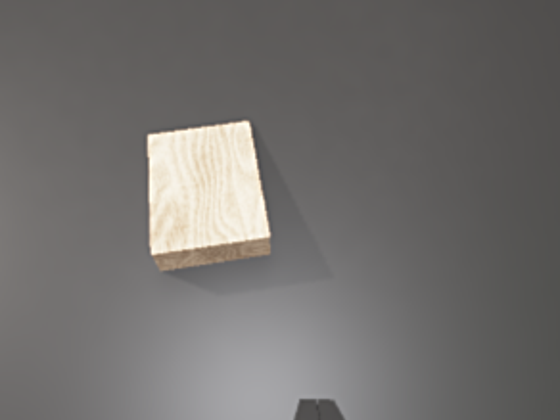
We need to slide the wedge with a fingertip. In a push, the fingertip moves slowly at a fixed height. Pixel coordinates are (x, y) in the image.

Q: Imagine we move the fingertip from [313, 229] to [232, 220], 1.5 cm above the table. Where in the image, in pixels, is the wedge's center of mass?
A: [207, 203]

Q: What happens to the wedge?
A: It slides, and turns clockwise by about 20° (seen from above).
